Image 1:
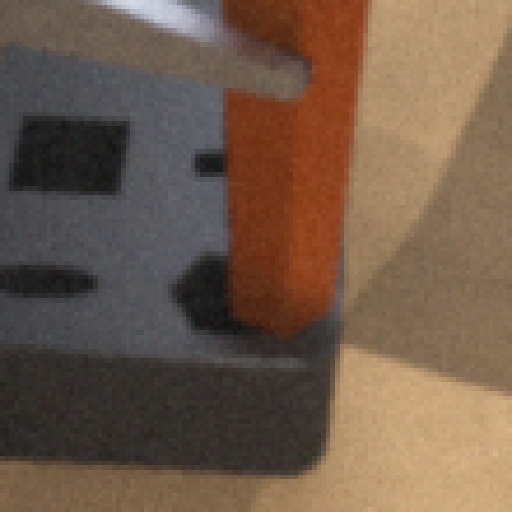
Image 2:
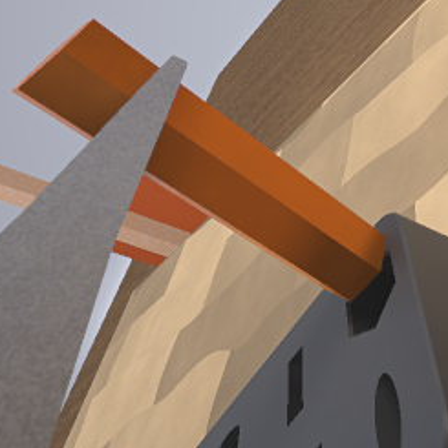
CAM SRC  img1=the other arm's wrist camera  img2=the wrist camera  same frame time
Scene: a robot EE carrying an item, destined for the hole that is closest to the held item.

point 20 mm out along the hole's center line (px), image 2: (313, 272)
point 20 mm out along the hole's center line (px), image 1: (230, 224)
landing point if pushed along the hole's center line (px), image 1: (279, 296)
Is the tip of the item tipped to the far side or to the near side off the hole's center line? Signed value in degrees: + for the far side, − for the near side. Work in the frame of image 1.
13
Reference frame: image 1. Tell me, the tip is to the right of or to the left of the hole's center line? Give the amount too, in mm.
10.7 mm right
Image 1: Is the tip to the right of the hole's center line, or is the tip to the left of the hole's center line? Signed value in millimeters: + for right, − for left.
10.7
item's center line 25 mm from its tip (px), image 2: (302, 225)
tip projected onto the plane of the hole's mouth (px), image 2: (366, 267)
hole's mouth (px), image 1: (229, 293)
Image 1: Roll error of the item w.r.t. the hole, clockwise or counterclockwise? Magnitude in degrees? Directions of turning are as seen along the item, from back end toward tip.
22 degrees clockwise
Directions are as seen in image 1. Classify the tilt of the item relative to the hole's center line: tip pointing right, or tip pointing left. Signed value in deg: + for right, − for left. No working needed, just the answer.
1
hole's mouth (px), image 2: (369, 292)
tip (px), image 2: (359, 264)
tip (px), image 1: (279, 287)
